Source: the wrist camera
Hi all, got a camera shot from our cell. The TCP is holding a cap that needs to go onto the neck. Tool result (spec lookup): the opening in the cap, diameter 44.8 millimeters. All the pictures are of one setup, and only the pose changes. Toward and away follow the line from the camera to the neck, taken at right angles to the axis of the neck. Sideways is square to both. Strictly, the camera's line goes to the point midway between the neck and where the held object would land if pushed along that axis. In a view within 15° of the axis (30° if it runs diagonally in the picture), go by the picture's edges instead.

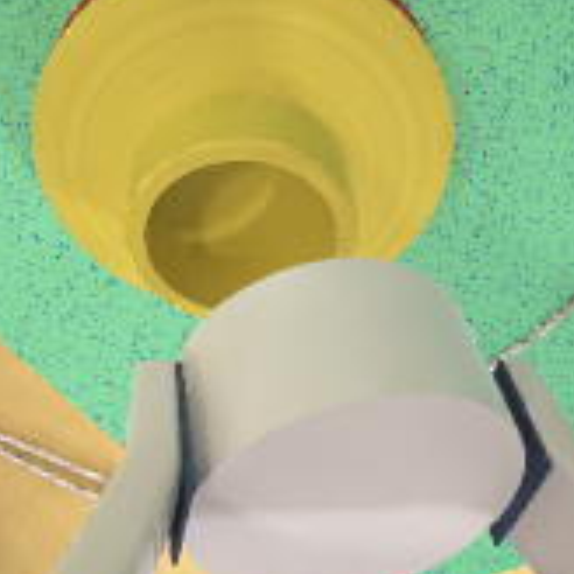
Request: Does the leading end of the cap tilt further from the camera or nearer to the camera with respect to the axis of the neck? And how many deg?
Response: Further, 2°
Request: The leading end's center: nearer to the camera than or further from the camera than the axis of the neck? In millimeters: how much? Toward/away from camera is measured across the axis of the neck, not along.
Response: Further, 3 mm
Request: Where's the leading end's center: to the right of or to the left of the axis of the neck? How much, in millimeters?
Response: Right, 14 mm
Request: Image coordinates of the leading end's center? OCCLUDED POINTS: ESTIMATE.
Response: [323, 378]
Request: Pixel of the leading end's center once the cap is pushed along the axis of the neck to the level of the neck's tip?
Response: [313, 251]
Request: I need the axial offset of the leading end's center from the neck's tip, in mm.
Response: 31 mm

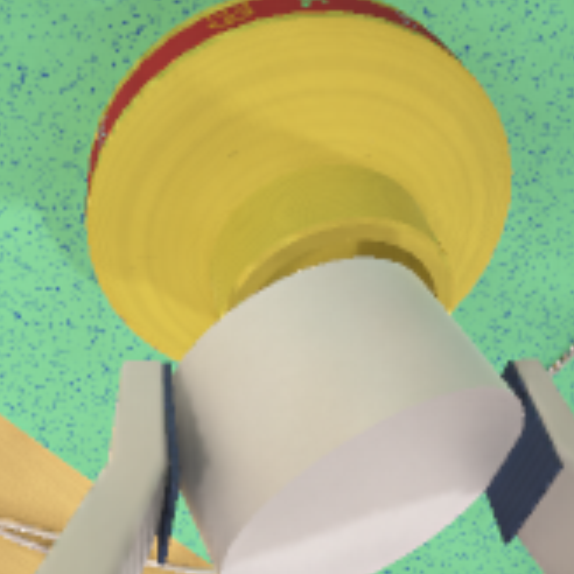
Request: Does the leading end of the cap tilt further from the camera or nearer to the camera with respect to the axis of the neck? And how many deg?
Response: Nearer, 9°
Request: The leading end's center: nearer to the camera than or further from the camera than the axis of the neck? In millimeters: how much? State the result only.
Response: Nearer, 9 mm
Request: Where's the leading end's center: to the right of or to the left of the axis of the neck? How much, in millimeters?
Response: Left, 9 mm
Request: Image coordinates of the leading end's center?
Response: [300, 379]
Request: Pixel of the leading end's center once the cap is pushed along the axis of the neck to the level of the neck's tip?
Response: [281, 302]
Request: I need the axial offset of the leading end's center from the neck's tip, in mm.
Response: 18 mm

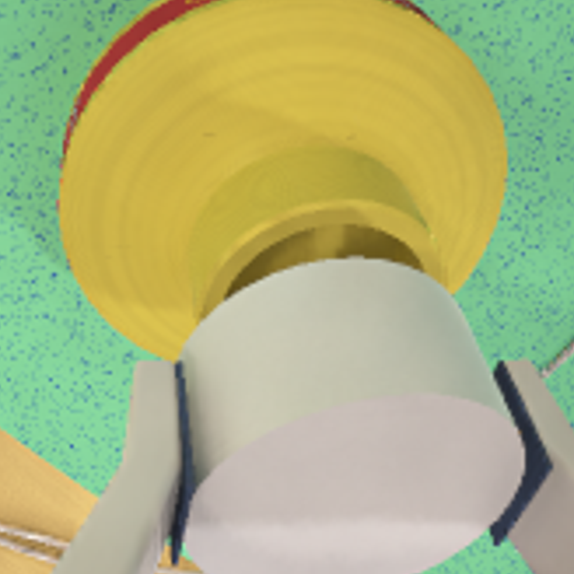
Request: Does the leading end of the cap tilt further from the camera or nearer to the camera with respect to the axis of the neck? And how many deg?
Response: 0°
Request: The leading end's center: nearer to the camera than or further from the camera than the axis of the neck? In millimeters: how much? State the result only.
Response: Further, 1 mm
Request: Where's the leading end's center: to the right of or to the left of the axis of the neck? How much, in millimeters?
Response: Left, 4 mm
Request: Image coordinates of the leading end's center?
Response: [323, 378]
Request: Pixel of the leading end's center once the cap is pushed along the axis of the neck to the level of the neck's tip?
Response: [307, 321]
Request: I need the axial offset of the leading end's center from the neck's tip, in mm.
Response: 13 mm

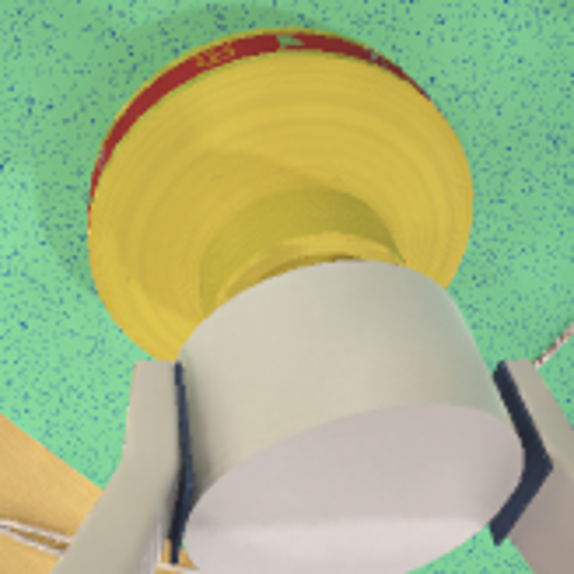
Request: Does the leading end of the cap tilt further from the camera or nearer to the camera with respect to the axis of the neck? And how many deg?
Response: Nearer, 4°
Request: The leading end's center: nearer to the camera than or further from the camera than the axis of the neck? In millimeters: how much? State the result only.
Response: Nearer, 19 mm
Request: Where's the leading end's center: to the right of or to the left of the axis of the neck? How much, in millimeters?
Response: Left, 2 mm
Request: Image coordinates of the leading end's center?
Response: [320, 377]
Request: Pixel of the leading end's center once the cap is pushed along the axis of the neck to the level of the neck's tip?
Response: [285, 259]
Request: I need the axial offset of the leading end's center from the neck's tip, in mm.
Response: 31 mm

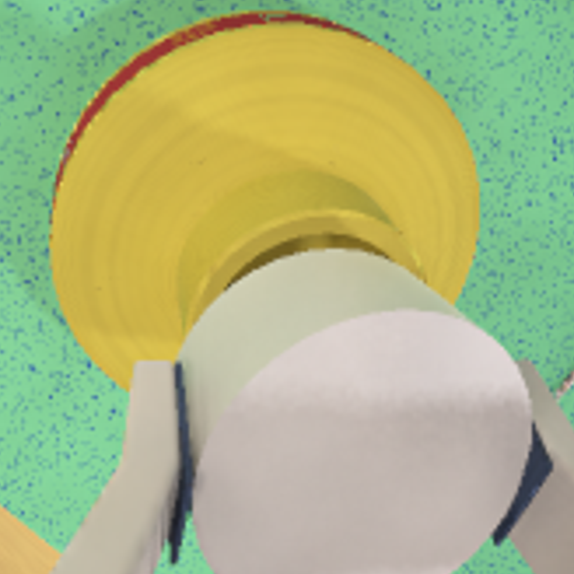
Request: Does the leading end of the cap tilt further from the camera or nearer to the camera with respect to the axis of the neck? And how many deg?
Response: Further, 9°
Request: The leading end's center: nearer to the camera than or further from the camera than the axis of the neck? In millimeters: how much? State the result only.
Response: Further, 1 mm
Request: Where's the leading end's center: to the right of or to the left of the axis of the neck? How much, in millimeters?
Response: Left, 4 mm
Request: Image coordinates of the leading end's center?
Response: [317, 395]
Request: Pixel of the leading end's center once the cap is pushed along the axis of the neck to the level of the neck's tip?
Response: [295, 341]
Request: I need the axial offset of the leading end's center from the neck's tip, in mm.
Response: 15 mm

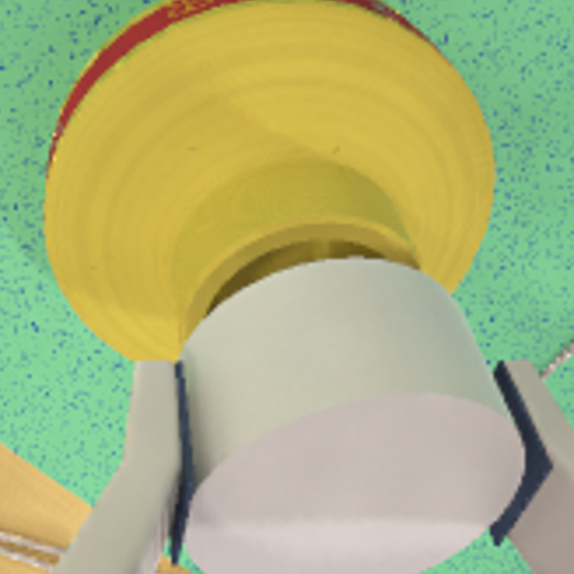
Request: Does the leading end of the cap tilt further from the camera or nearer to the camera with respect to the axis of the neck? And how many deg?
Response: 0°
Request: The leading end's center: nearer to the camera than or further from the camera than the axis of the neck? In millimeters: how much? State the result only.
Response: 0 mm
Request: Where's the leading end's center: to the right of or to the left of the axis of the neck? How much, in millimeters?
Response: 0 mm
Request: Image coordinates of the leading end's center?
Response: [323, 378]
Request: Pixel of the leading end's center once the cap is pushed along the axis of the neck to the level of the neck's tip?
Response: [308, 326]
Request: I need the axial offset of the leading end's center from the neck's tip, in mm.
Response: 12 mm
